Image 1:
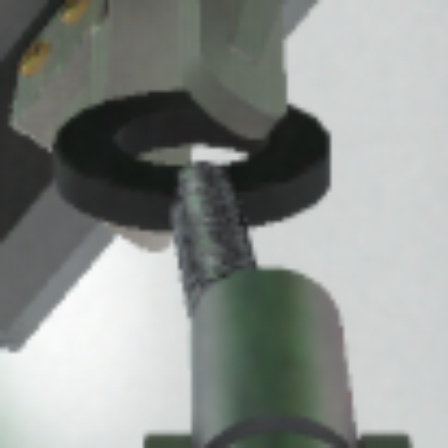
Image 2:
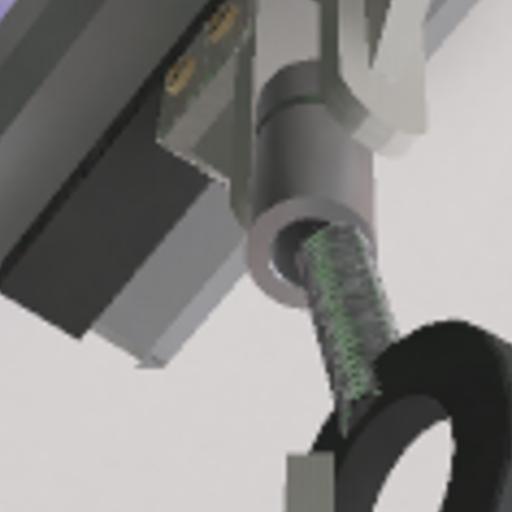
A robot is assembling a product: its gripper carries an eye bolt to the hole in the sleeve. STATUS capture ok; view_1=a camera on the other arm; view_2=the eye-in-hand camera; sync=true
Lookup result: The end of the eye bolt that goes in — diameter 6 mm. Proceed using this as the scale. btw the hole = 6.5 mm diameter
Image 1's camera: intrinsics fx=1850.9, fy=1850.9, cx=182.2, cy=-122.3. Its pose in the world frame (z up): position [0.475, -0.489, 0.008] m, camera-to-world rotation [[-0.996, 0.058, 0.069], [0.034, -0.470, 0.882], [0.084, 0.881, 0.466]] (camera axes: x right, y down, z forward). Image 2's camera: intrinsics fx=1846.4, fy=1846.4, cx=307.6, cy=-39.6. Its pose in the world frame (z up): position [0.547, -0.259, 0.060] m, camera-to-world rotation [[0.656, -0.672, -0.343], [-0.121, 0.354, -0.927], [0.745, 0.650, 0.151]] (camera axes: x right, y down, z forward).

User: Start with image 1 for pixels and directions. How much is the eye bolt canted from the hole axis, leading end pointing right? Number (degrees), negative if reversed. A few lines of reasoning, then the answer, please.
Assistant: Leading end at [228, 311]
30 mm back along its center line: [192, 153]
If it were straight, that would be at [220, 109]
The difference has a component of 30.8 px left
At about 11.45 px/mm, that's 30.8 / 11.45 = 2.7 mm
Its back end leans asin(2.7 / 30) = 5° that way, so its leading end points right
So: +5

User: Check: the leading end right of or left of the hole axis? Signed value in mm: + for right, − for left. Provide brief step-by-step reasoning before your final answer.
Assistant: Leading end at [228, 311], hole at [266, 331]
Gap along the axis ≈ 2.8 mm
Pushed straight in, it lands at [229, 335]
Its miss has a component of 37.1 px left
Scale that way ≈ 14.19 px/mm
Offset = 37.1 / 14.19 = 2.6 mm
So: -2.6

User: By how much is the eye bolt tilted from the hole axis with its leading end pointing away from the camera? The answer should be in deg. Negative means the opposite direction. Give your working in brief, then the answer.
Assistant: Leading end at [228, 311]
30 mm back along its center line: [192, 153]
If it were straight, that would be at [220, 109]
The difference has a component of 40.4 px away from the camera
At about 10.07 px/mm, that's 40.4 / 10.07 = 4.0 mm
Its back end leans asin(4.0 / 30) = 8° that way, so its leading end points toward the camera
So: -8

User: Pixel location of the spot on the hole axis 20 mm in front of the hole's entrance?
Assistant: [255, 183]

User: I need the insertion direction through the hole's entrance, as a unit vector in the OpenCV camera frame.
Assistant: [0.00, 0.37, -0.93]

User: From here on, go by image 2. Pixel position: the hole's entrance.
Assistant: [311, 254]

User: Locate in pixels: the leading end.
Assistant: [333, 252]

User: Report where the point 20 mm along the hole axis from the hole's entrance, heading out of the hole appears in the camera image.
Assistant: [308, 406]

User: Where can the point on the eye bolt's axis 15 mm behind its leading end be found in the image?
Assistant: [367, 367]

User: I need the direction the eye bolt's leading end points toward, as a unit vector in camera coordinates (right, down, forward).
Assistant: [-0.15, -0.41, 0.90]

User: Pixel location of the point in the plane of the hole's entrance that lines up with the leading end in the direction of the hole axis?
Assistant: [333, 234]

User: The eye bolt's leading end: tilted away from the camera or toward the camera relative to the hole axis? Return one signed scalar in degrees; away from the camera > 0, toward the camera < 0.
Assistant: -1

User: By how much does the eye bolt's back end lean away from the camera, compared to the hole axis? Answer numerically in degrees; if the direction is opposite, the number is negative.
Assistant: +1
